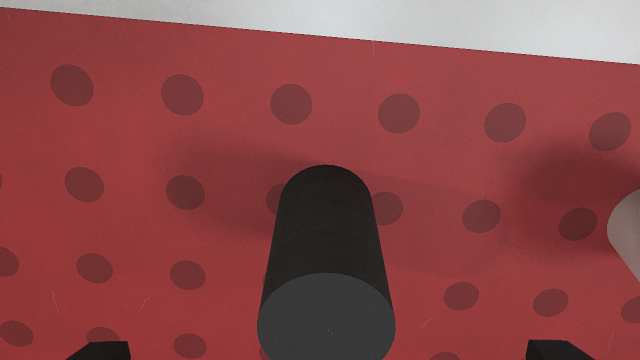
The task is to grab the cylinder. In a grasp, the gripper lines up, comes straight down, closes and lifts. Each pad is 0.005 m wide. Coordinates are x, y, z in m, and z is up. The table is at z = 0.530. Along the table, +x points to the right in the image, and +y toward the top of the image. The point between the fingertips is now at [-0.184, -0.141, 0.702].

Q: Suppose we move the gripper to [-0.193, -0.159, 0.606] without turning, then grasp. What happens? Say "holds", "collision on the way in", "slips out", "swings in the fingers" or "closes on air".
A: closes on air

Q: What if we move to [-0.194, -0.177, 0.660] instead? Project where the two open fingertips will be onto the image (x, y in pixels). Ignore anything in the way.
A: [163, 338] and [422, 337]

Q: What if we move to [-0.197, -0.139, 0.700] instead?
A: [68, 331] and [460, 330]

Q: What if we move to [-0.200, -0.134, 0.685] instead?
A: [82, 270] and [434, 268]

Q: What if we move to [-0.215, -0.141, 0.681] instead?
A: [32, 285] and [365, 283]
